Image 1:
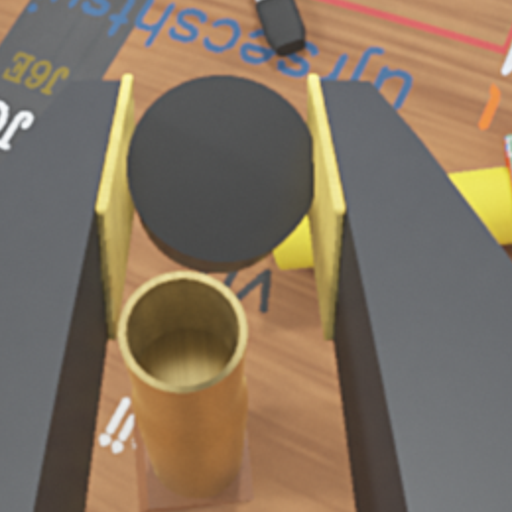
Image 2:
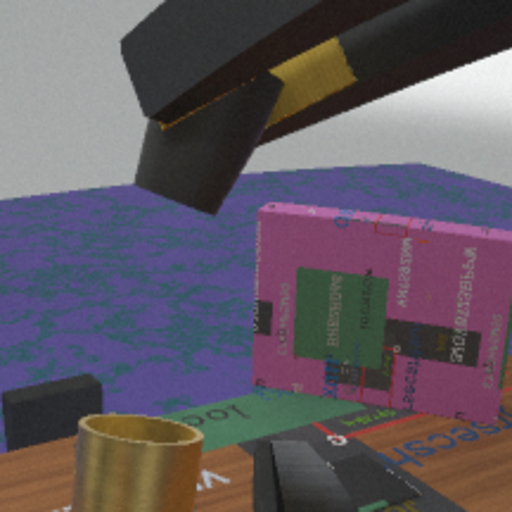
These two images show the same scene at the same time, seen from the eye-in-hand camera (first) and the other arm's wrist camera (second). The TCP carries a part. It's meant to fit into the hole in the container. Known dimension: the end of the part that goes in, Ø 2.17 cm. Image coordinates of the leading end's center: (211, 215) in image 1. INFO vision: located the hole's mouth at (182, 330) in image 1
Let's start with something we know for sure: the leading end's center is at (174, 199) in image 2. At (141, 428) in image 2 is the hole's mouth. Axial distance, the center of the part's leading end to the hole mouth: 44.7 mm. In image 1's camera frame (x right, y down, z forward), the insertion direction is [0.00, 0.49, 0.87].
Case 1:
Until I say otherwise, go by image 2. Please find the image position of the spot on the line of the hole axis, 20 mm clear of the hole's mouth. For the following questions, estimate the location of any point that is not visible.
(153, 326)
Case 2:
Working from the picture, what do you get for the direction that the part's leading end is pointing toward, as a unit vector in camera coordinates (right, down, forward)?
[-0.37, 0.89, 0.27]
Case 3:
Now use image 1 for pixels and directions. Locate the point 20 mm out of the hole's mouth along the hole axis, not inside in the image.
(178, 292)
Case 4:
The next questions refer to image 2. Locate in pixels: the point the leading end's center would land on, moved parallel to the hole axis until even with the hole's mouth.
(147, 422)
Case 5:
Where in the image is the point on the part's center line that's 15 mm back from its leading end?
(202, 129)
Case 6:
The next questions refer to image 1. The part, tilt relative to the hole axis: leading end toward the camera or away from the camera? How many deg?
15 deg away
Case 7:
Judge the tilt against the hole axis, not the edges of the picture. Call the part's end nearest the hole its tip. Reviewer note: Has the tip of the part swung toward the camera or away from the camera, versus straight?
The tip has swung 15° away from the camera.
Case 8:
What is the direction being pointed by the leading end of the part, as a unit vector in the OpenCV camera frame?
[-0.06, 0.25, 0.97]
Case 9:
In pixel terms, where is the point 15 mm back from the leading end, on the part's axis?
(216, 192)
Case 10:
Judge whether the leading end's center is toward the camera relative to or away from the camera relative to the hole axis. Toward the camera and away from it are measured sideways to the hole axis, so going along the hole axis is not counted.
Away
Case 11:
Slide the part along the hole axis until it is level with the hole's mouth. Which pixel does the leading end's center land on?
(213, 318)
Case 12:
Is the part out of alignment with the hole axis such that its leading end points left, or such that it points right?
Left
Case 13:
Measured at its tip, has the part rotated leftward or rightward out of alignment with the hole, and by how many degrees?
Leftward, 2°
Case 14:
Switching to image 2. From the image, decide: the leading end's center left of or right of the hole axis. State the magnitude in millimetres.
1 mm right
